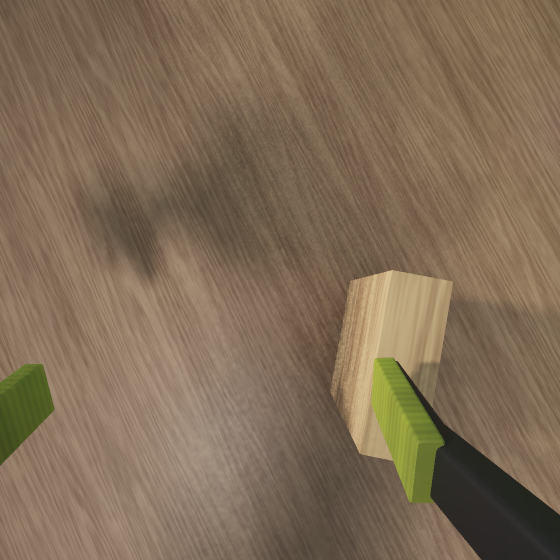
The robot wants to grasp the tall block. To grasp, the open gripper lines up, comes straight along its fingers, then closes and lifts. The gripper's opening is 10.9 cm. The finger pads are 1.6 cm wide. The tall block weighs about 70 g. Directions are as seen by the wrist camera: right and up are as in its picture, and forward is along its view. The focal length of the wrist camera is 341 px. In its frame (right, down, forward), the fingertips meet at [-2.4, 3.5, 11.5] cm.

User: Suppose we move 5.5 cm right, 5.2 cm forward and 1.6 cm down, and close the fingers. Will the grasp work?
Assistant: Yes.
